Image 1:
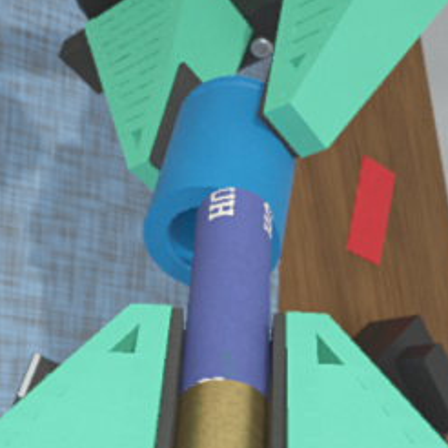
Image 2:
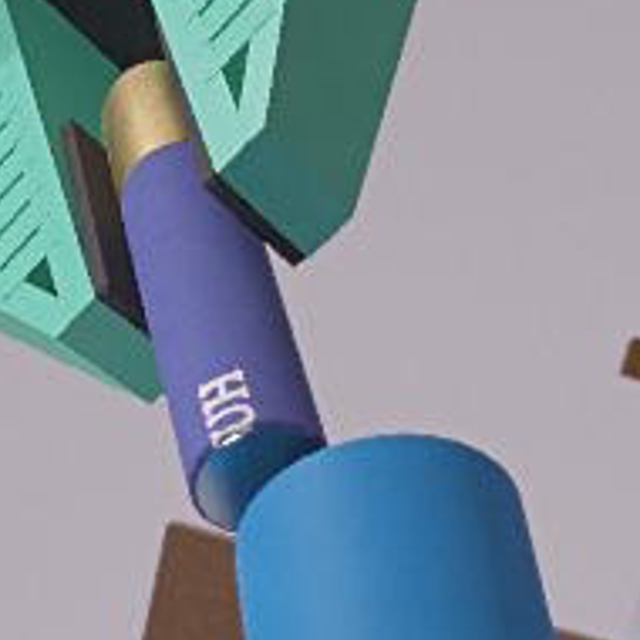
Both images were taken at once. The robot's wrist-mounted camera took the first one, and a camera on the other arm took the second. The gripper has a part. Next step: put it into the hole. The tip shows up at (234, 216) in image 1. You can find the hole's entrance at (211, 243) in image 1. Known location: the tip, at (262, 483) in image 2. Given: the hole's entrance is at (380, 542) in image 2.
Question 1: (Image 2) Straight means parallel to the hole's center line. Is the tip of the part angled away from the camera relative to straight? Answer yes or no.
no

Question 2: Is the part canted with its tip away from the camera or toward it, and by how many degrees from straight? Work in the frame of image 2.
Tip toward the camera, 3°

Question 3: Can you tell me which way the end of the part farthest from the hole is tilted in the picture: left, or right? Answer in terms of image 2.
Left

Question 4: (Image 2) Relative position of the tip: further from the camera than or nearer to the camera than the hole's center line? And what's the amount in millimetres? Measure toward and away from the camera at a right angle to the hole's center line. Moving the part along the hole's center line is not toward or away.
Nearer, 4.8 mm

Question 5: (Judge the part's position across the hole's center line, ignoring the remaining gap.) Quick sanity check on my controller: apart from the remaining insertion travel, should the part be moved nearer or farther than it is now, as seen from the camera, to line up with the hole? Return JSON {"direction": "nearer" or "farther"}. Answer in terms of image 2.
{"direction": "farther"}
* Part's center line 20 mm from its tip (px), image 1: (227, 325)
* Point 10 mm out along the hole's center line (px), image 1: (199, 291)
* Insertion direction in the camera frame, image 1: [0.17, -0.82, 0.55]
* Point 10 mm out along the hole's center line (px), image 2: (361, 438)
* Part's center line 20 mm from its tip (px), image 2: (212, 301)
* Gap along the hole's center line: 2.9 mm
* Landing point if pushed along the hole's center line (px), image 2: (267, 514)
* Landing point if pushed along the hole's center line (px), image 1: (237, 203)

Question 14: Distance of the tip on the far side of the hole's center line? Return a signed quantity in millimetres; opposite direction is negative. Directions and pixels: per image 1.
-8.7

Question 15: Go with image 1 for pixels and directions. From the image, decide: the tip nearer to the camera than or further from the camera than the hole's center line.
Nearer
